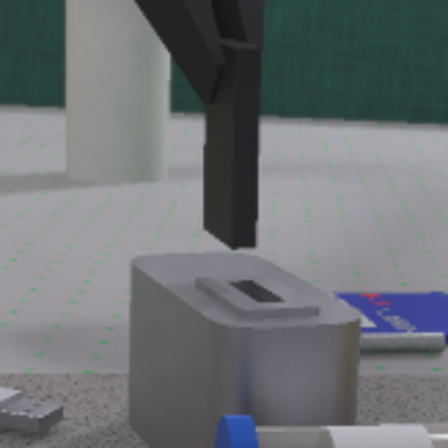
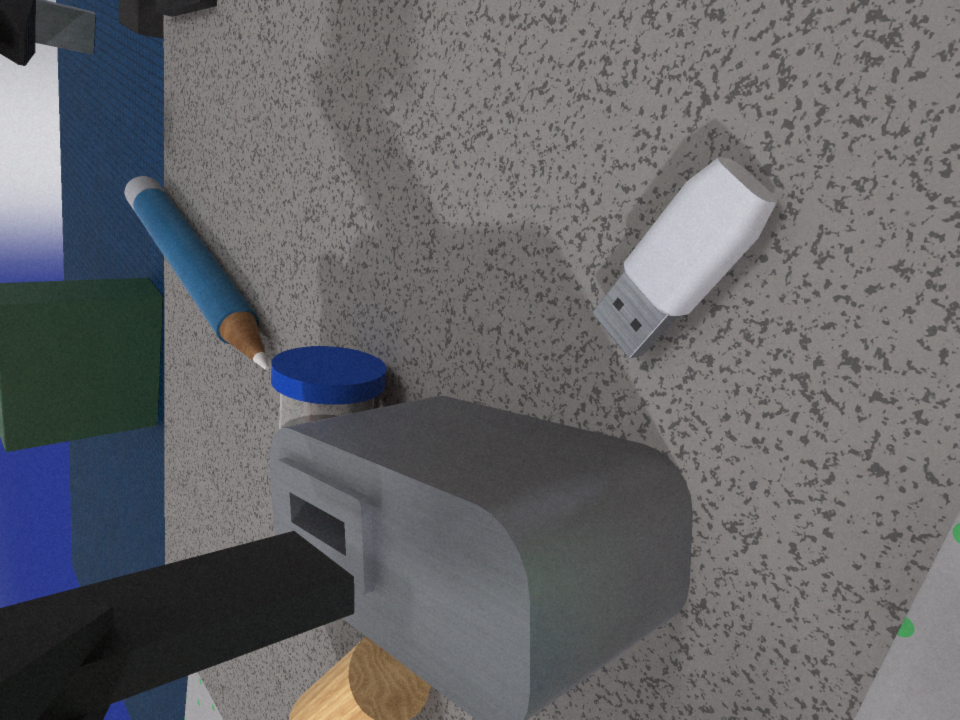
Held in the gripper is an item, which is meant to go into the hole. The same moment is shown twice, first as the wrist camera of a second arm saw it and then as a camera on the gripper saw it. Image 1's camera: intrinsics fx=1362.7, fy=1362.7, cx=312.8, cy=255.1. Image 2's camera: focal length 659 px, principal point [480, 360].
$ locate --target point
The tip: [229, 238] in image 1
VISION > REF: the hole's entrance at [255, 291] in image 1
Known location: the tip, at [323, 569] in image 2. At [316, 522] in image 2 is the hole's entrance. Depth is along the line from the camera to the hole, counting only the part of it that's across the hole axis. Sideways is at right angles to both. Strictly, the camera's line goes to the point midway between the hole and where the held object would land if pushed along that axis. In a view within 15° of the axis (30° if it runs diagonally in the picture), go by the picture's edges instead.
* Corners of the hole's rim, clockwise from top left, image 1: [225, 281], [252, 280], [287, 301], [259, 302]
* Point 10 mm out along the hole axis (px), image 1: [257, 249]
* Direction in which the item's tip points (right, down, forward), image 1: [-0.03, 0.97, 0.25]
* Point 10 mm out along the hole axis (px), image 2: [269, 536]
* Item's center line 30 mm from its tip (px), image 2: [134, 627]
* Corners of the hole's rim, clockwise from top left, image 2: [289, 491], [344, 522], [346, 556], [291, 522]
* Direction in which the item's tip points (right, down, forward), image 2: [0.76, -0.08, 0.64]
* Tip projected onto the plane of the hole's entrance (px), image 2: [367, 552]
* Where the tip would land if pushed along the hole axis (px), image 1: [228, 274]
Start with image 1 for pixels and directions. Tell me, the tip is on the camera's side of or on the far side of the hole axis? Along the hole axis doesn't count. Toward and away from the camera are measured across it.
Far side
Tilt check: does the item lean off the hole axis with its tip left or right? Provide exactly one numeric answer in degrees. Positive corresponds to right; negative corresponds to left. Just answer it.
1
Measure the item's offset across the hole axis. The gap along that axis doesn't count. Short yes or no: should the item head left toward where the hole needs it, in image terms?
No
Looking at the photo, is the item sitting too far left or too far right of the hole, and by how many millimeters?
Too far left, 6.8 mm
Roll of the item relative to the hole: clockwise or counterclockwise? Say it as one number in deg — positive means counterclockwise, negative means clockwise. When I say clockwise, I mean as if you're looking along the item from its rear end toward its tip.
-1
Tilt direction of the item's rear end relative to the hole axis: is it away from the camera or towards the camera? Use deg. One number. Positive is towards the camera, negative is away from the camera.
3
